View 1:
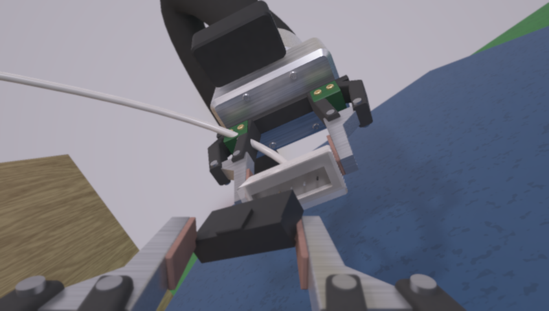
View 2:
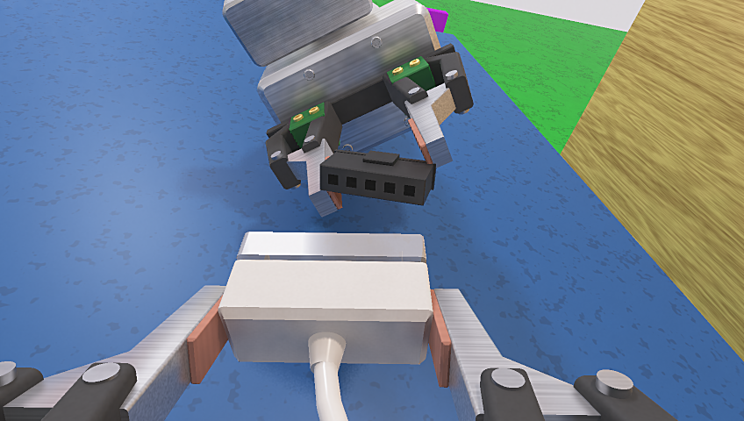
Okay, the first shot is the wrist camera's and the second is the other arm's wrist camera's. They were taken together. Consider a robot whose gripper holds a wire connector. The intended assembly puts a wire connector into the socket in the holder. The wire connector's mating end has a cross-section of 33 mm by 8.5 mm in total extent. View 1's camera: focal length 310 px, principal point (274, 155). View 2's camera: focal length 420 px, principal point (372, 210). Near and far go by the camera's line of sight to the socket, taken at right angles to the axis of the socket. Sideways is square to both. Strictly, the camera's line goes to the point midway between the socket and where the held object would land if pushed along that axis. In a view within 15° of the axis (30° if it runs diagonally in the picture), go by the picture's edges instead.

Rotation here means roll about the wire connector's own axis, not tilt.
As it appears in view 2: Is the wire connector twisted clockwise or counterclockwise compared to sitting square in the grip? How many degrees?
28° clockwise
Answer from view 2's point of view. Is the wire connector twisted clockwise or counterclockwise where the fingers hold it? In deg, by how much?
28° clockwise
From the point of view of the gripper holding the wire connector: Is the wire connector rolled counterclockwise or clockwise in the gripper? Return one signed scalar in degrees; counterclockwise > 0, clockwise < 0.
+28
